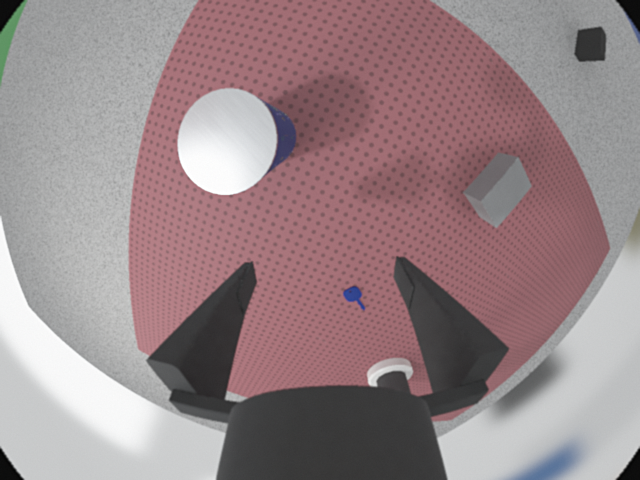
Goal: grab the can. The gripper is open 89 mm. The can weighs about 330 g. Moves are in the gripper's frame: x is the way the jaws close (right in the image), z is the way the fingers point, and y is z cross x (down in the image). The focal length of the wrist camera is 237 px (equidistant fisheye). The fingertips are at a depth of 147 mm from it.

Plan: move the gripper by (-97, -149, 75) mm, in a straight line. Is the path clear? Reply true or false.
false

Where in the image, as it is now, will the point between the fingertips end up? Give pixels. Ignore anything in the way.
(204, 72)

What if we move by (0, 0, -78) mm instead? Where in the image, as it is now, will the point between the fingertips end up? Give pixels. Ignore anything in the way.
(328, 382)

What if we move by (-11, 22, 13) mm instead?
(309, 286)
